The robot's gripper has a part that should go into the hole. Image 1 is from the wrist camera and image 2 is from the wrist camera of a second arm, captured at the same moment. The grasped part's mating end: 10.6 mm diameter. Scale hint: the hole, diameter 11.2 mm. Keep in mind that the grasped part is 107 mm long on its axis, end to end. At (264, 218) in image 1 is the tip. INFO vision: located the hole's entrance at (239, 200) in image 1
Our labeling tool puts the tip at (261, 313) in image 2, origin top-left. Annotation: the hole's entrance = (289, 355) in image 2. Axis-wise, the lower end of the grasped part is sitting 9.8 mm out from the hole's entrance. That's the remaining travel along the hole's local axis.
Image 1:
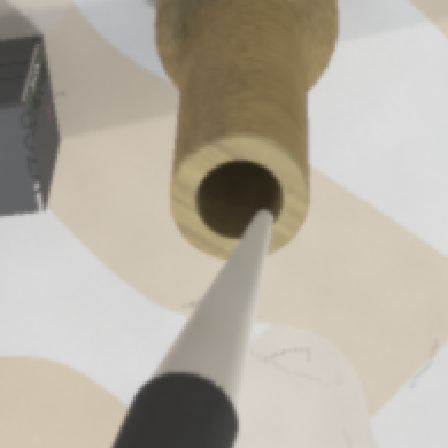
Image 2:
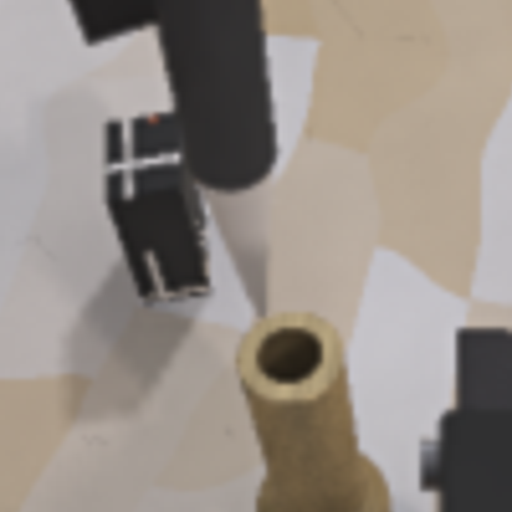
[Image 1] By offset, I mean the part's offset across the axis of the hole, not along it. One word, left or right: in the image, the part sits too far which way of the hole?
right
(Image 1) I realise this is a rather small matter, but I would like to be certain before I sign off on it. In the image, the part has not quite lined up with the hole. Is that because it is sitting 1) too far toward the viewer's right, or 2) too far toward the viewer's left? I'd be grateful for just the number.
1
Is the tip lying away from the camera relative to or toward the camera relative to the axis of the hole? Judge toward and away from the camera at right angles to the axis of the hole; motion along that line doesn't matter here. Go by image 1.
toward
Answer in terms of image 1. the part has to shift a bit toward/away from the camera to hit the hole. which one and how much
away, 2.4 mm
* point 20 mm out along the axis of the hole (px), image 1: (236, 275)
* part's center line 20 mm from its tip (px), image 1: (233, 295)
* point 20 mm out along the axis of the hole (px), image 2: (274, 284)
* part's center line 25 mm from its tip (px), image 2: (247, 237)
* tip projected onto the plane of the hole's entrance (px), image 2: (269, 346)
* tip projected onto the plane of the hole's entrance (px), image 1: (264, 183)
